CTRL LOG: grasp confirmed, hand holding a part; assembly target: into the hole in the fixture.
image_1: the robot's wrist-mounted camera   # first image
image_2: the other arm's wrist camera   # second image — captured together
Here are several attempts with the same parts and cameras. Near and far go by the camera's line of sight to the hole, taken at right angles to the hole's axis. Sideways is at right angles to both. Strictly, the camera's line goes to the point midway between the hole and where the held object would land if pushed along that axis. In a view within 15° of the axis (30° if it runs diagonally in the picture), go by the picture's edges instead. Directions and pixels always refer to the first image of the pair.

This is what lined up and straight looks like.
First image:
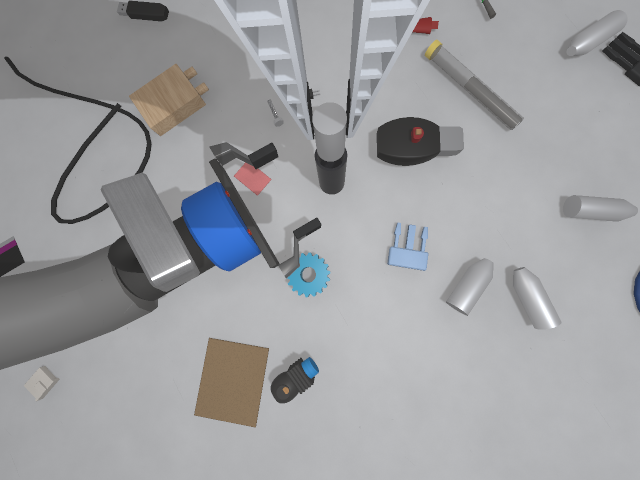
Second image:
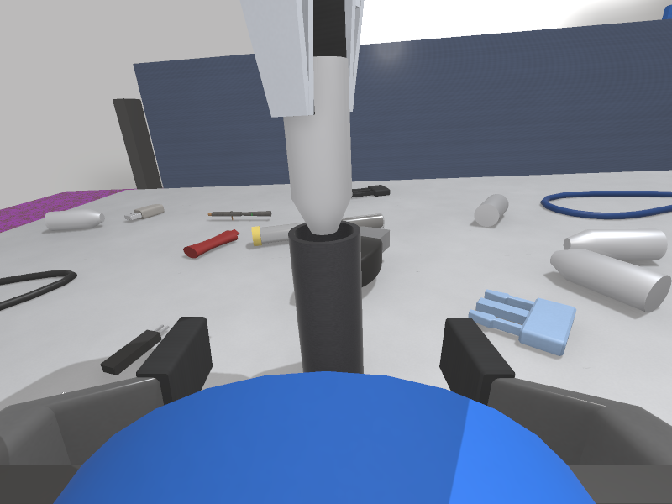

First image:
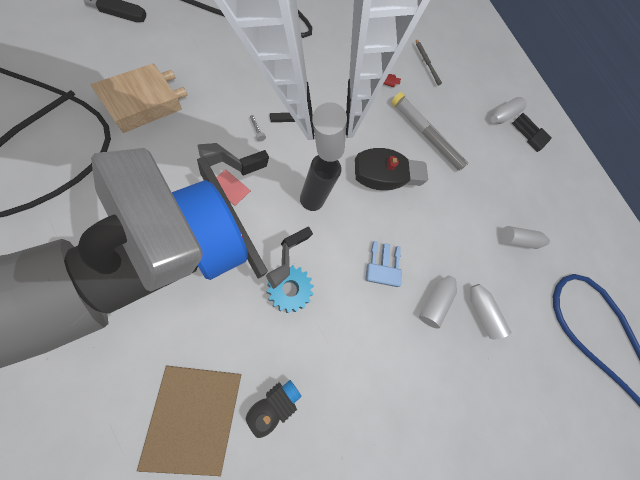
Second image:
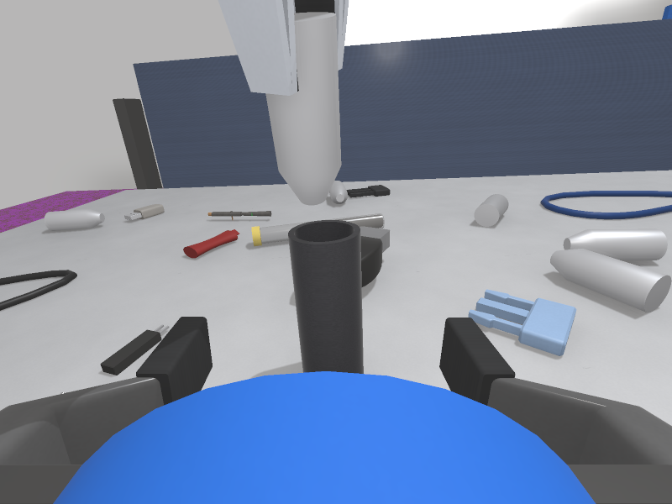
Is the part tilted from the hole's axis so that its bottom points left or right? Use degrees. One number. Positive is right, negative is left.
10

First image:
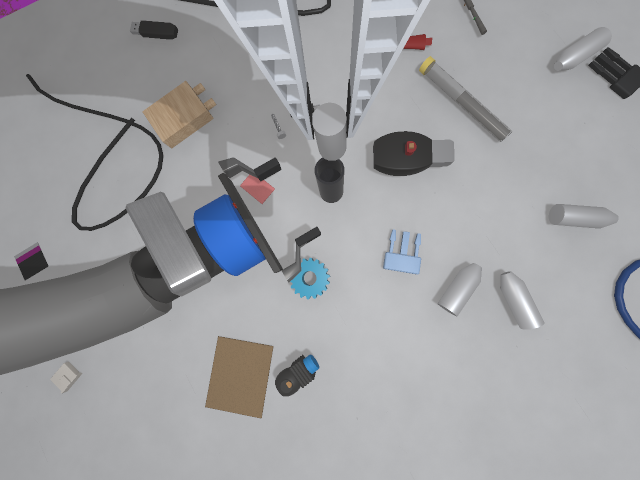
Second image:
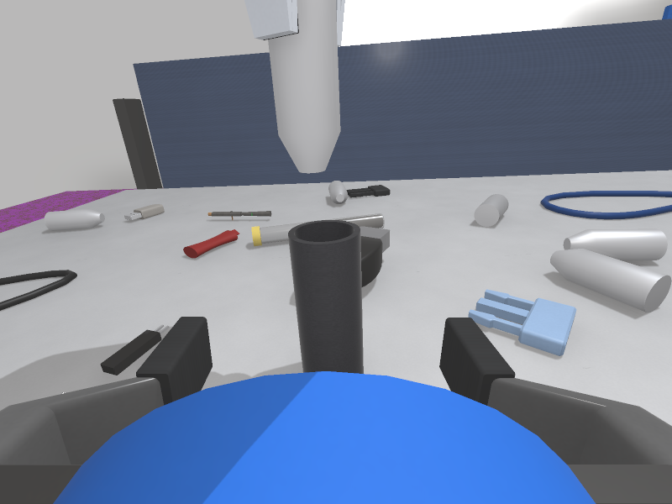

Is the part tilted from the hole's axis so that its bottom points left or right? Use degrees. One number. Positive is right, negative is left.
2

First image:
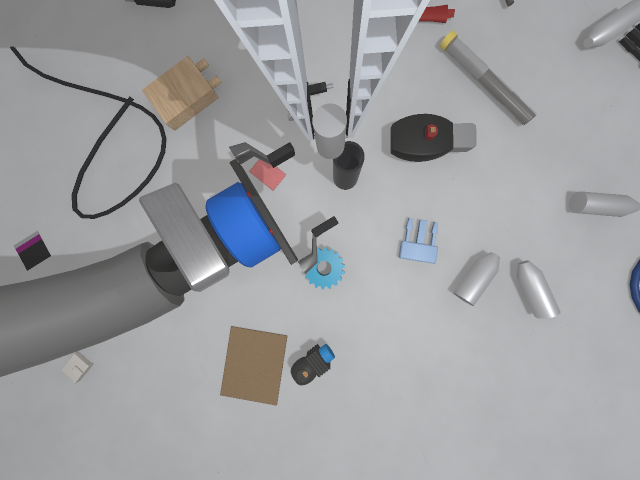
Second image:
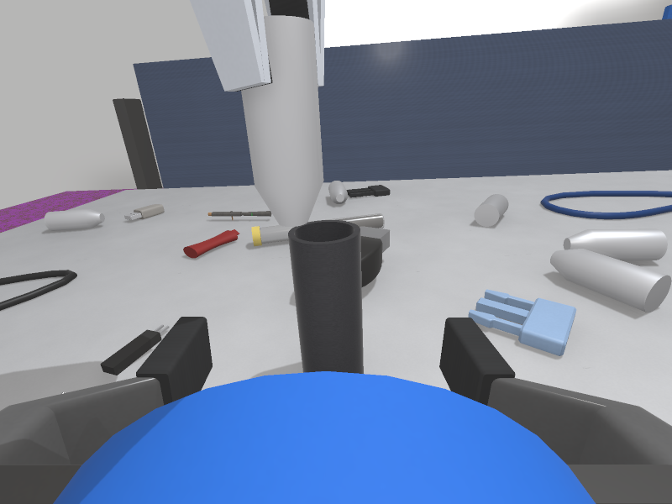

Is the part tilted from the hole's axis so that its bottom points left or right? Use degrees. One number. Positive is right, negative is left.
0

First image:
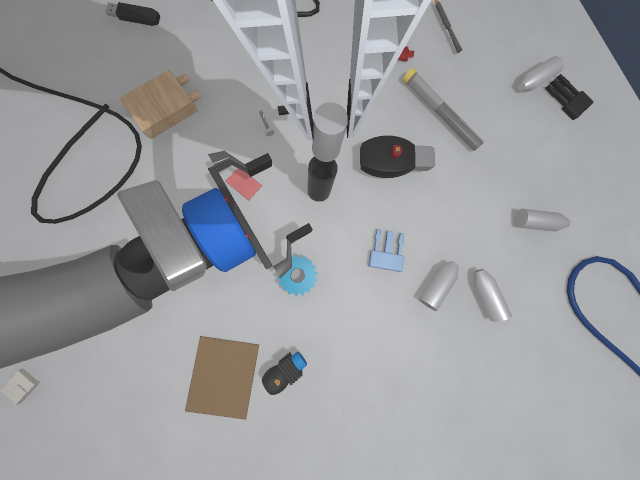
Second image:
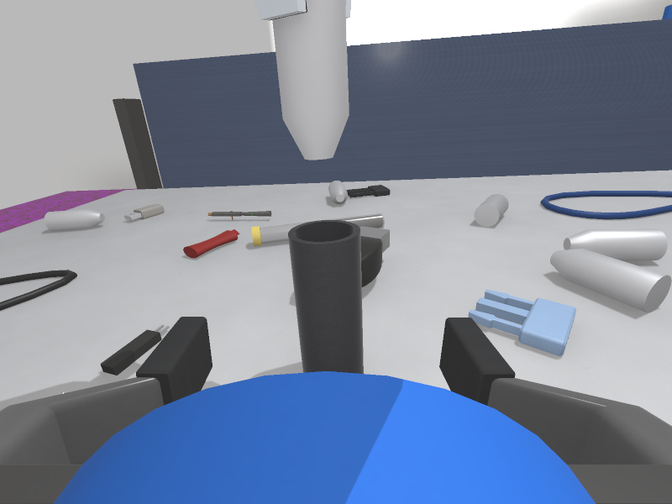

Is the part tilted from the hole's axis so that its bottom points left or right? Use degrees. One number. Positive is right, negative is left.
0
